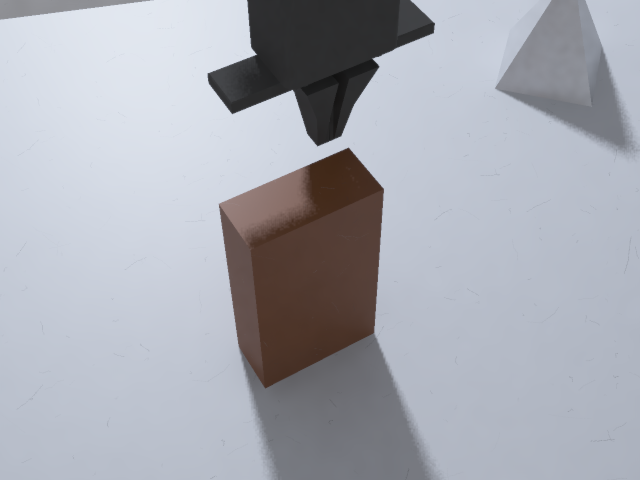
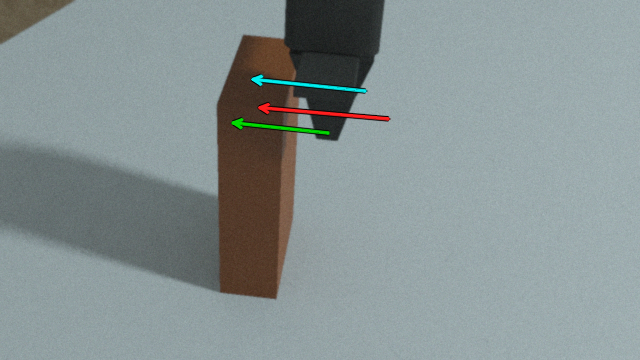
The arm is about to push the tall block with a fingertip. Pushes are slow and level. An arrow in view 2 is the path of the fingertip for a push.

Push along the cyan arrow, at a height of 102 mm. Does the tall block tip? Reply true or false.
true
